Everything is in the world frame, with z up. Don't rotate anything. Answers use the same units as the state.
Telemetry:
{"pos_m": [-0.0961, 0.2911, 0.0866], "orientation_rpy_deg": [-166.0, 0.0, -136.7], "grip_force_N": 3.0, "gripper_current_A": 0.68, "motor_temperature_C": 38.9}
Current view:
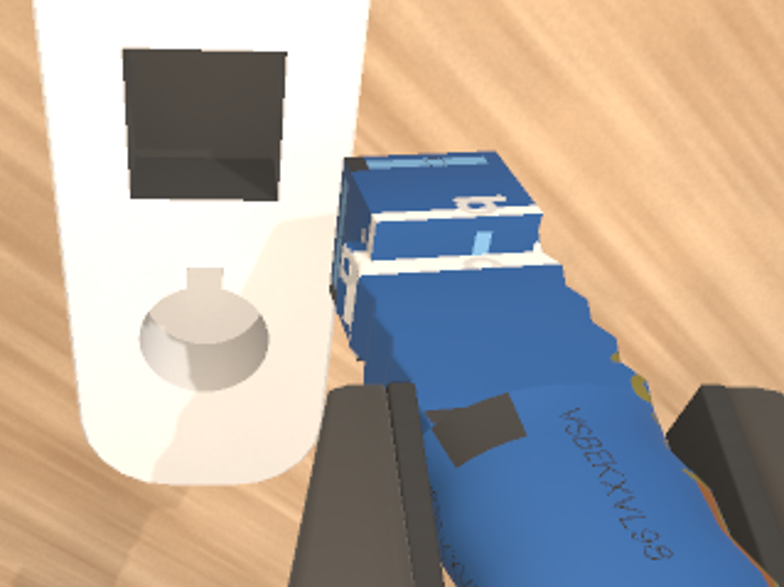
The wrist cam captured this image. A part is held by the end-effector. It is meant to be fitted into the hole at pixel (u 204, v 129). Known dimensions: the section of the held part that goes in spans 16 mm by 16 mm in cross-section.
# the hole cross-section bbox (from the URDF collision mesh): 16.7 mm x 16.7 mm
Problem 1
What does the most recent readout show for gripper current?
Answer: 0.68 A
